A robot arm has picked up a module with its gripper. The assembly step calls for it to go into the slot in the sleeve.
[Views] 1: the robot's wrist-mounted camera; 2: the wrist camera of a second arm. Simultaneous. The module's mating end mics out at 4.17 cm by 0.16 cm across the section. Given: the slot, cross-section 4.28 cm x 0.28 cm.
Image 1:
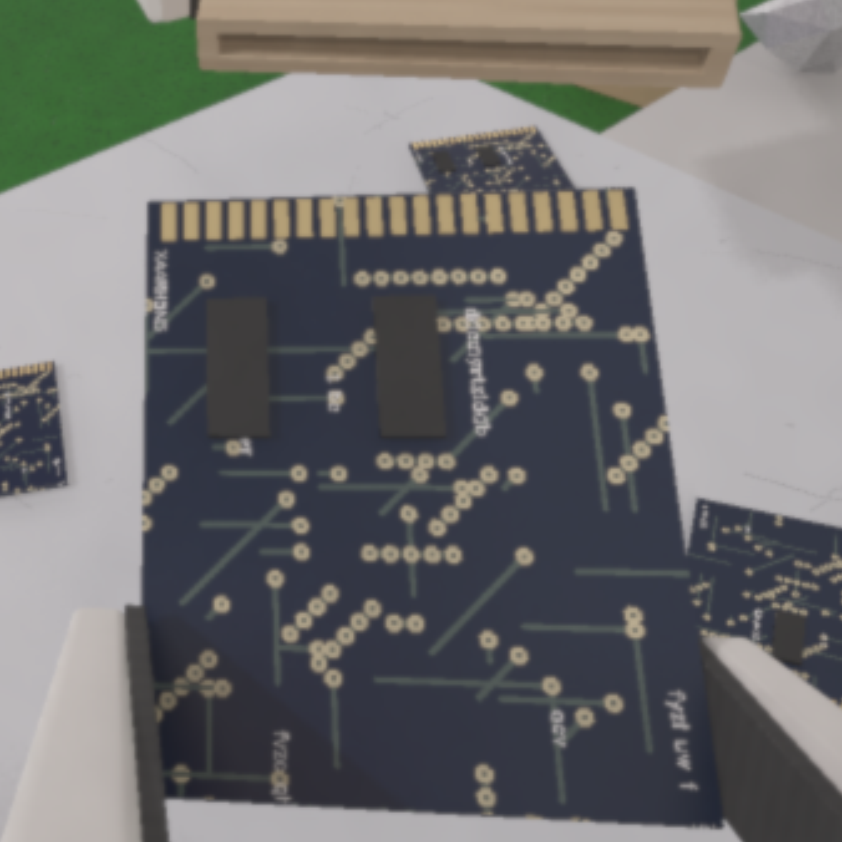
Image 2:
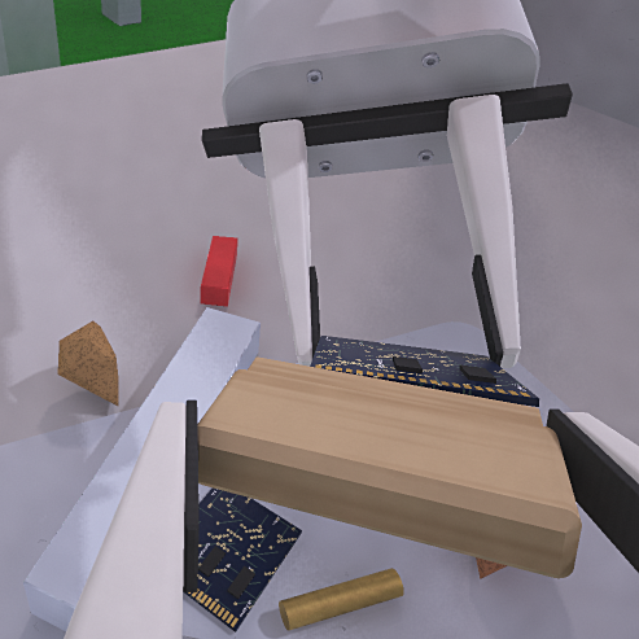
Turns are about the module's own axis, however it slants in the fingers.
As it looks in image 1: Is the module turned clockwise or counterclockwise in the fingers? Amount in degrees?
counterclockwise, 10 degrees
